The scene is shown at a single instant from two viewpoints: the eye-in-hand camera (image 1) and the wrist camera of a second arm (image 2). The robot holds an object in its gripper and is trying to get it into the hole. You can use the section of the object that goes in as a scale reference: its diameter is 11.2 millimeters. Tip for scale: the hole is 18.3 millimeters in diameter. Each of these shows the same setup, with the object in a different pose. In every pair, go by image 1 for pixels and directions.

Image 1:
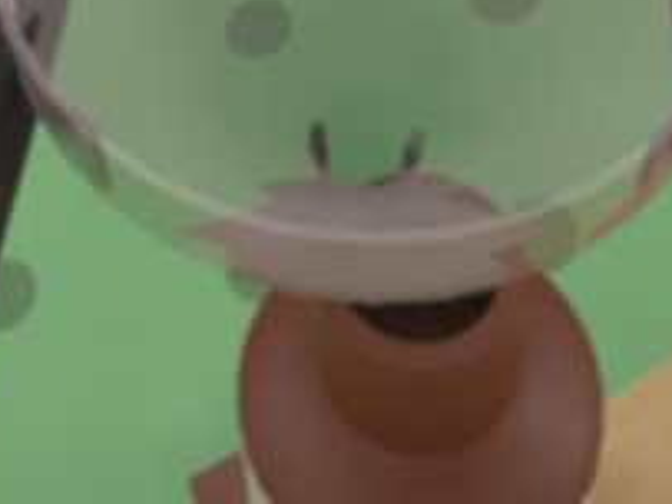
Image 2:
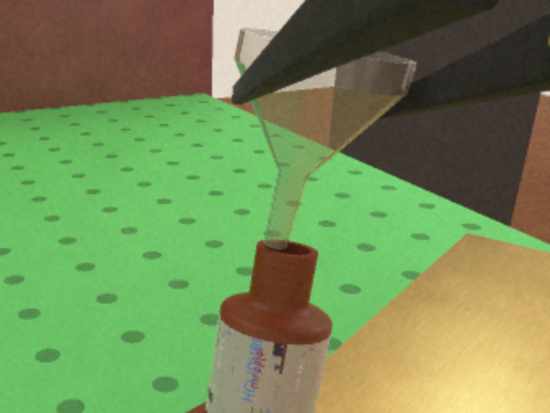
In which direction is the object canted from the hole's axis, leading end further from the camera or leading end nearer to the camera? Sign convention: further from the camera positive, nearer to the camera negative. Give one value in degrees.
7.0

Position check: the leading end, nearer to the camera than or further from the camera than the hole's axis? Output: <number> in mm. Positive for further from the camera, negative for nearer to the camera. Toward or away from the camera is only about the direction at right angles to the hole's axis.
0.0

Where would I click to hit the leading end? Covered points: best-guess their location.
x=365, y=259

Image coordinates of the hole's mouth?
x=418, y=266

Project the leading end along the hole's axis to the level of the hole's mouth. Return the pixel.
x=365, y=265

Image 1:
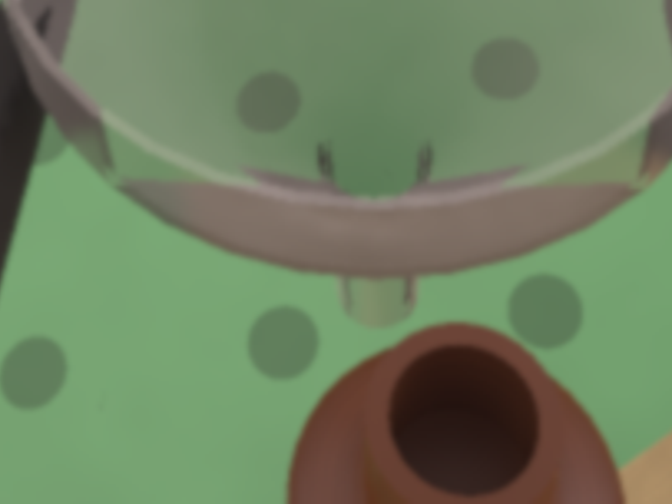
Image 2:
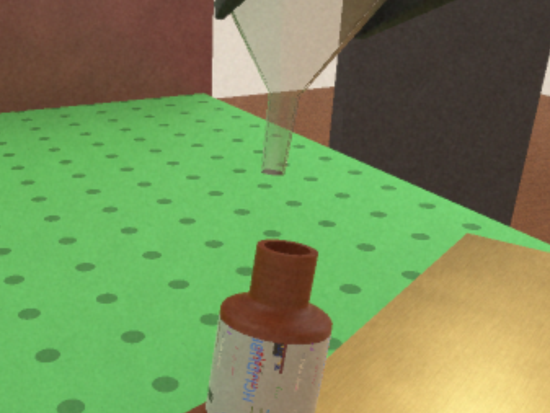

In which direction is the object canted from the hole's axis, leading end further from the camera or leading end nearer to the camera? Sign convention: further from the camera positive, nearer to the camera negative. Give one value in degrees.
0.3

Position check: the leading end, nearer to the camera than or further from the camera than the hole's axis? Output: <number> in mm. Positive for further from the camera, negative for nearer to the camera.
1.4

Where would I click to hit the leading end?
x=377, y=289

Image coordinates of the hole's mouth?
x=463, y=418

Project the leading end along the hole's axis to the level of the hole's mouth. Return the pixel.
x=376, y=396

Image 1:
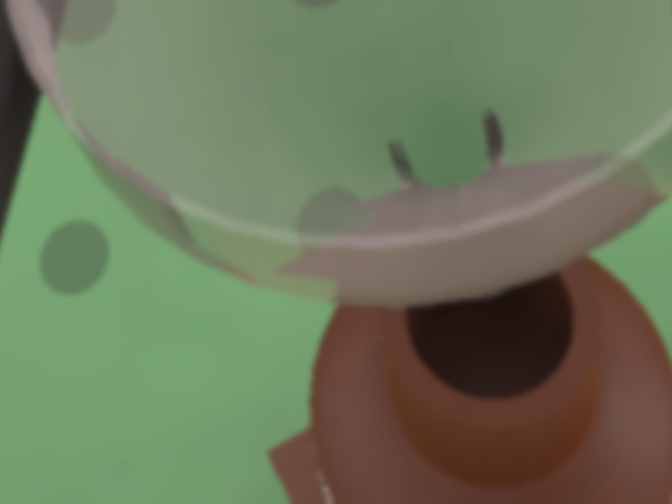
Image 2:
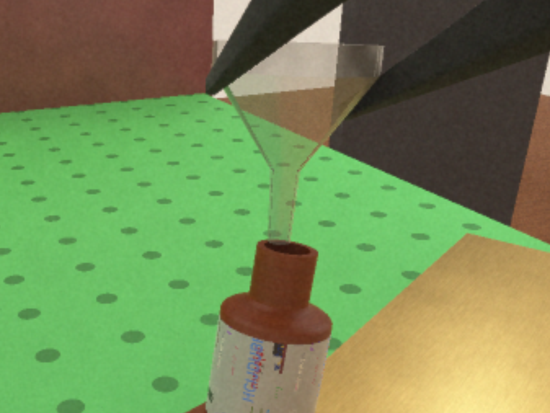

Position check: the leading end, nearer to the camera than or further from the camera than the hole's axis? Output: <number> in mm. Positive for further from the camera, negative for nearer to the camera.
5.8

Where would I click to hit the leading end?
x=477, y=258

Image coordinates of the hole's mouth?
x=489, y=313

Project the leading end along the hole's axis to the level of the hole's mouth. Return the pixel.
x=477, y=261

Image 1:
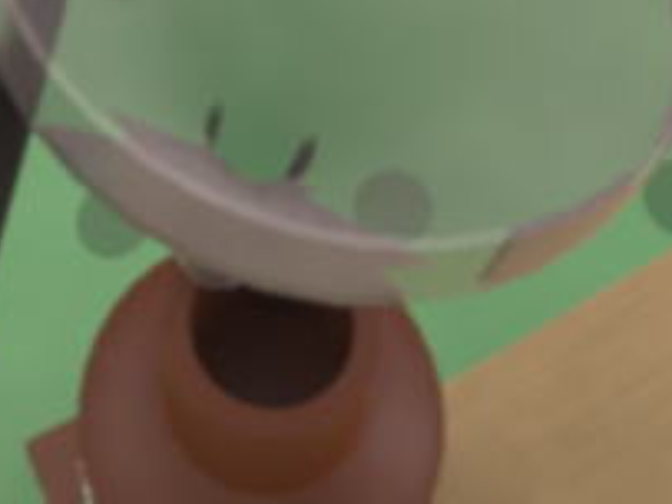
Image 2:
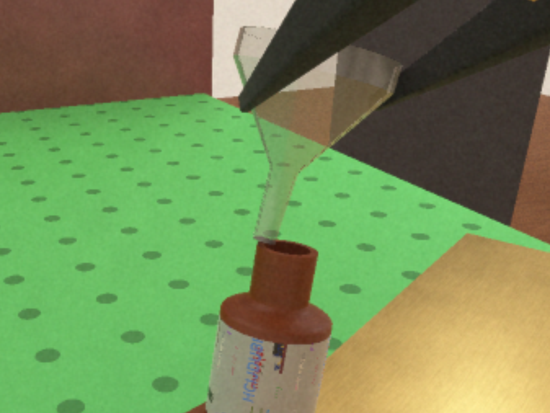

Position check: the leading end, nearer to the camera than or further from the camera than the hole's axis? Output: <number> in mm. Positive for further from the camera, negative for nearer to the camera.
7.4

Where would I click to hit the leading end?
x=216, y=249

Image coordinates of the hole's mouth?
x=272, y=323

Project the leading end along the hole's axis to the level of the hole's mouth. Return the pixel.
x=216, y=252
